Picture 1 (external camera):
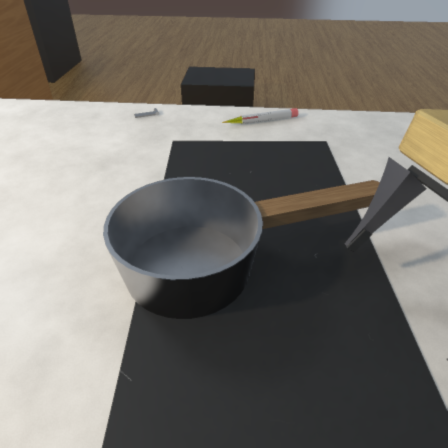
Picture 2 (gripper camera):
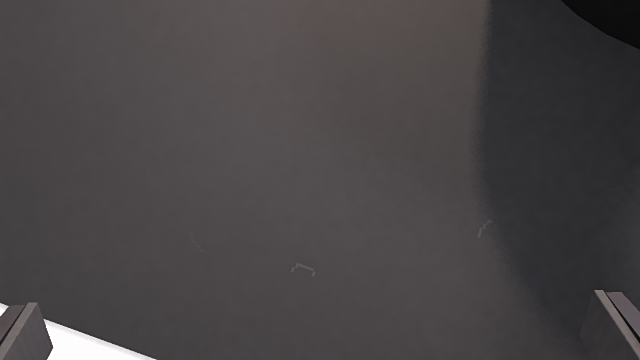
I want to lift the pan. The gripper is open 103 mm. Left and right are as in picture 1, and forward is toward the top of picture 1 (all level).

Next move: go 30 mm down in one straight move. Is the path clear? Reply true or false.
true
